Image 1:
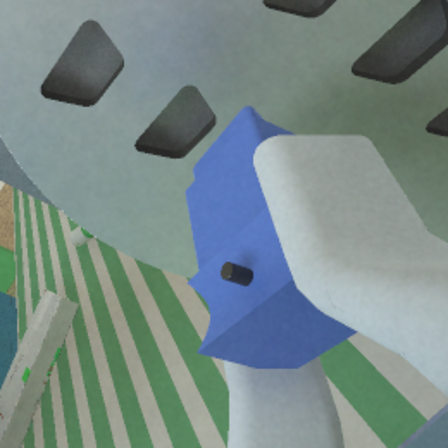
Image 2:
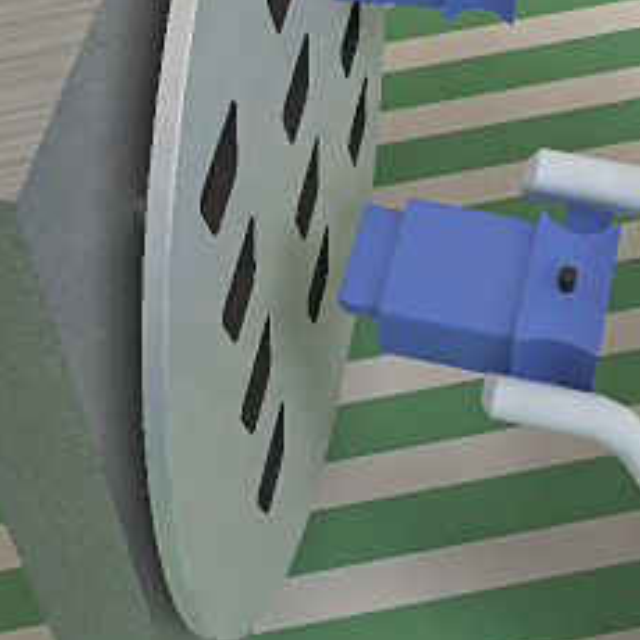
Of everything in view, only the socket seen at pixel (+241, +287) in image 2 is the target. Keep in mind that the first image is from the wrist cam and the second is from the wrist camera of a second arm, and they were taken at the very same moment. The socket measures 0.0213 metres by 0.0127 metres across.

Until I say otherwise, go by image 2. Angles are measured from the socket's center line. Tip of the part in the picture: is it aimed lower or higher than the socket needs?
higher
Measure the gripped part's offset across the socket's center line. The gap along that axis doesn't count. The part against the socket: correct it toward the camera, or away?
toward the camera
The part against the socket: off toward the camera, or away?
away
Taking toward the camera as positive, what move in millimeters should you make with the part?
10 mm
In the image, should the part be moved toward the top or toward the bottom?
Bottom
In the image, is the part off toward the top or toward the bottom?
Top
